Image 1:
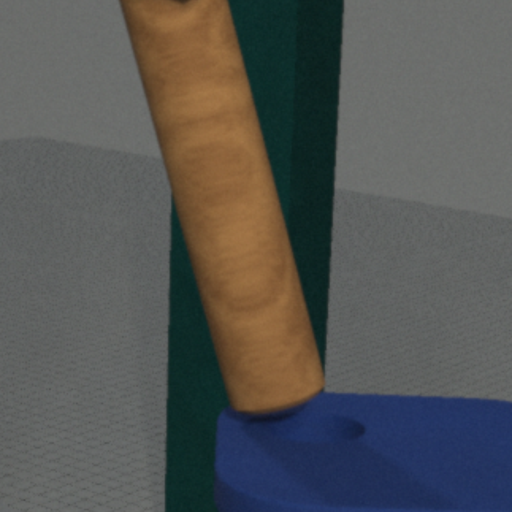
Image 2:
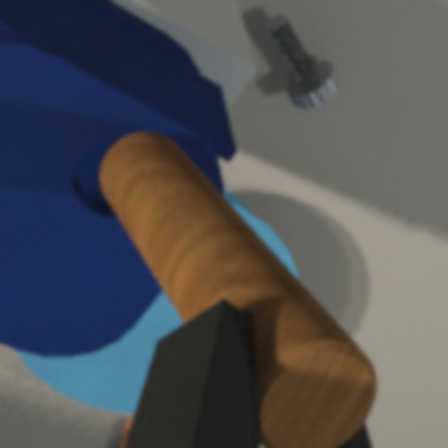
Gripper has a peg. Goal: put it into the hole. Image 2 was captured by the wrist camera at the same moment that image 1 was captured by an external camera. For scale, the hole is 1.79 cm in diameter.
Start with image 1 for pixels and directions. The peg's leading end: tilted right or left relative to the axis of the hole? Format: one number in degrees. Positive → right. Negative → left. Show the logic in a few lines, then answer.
Leading end at (279, 399)
50 mm back along its center line: (204, 118)
If it were straight, that would be at (292, 111)
The difference has a component of 87.7 px left
At about 6.04 px/mm, that's 87.7 / 6.04 = 14.5 mm
Its tail end leans asin(14.5 / 50) = 17° that way, so its leading end points right
Answer: 17
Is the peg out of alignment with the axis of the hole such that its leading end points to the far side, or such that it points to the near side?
near side
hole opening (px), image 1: (314, 427)
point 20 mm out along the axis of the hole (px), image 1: (320, 316)
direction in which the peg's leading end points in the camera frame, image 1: [0.23, 0.93, 0.28]
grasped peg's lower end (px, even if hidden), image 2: (142, 173)
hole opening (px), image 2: (118, 181)
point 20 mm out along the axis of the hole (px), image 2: (123, 241)
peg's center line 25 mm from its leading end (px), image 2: (179, 221)
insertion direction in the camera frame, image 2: [-0.18, -0.64, 0.74]
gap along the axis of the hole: 4.4 mm
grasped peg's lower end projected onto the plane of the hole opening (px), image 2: (141, 160)
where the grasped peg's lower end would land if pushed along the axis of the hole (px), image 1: (278, 423)
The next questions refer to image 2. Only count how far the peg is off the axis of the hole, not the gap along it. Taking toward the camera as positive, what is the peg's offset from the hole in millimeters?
4.4 mm
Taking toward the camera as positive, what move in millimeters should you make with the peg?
-4.4 mm
